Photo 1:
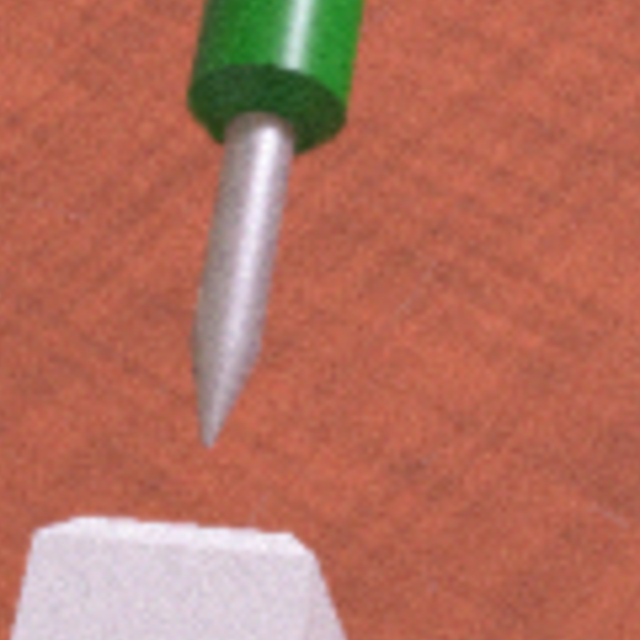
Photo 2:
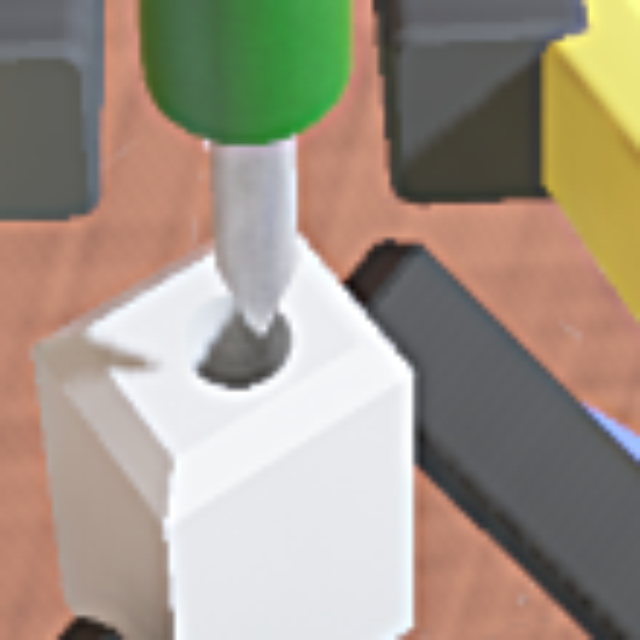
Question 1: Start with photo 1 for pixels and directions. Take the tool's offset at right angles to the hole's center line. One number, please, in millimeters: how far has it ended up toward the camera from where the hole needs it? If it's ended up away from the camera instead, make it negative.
+3.7 mm

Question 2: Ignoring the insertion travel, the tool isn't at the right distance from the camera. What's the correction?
Move it farther from the camera.

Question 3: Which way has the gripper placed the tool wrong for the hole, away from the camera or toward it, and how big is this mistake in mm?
Toward the camera, 3.7 mm.

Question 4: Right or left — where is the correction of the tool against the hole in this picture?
Right

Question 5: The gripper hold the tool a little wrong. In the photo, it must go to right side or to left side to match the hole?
Right side
